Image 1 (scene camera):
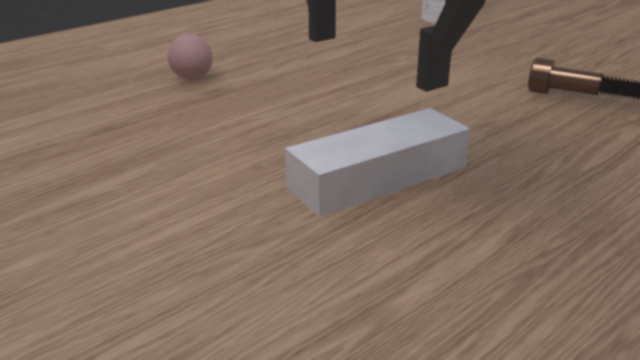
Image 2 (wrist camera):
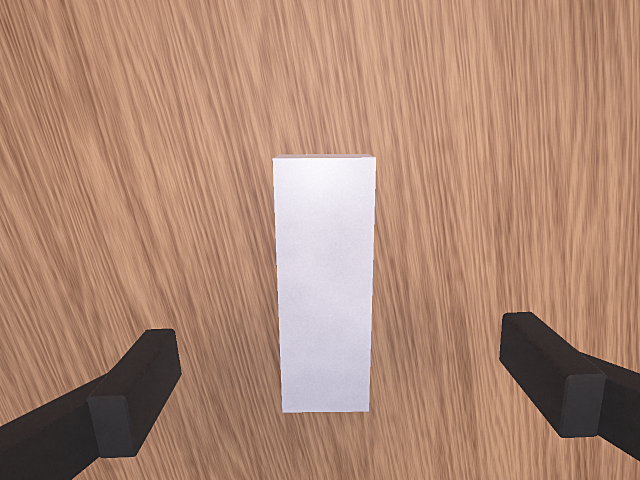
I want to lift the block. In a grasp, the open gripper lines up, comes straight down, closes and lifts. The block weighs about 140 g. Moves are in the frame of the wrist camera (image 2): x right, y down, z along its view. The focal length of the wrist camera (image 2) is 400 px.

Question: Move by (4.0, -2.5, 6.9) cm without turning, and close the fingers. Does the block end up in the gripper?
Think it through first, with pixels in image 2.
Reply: Open fingertips: (309, 262) and (517, 252)
Their height above the table: 1.2 cm
Way in: a finger hits the block at (304, 257).
Answer: No
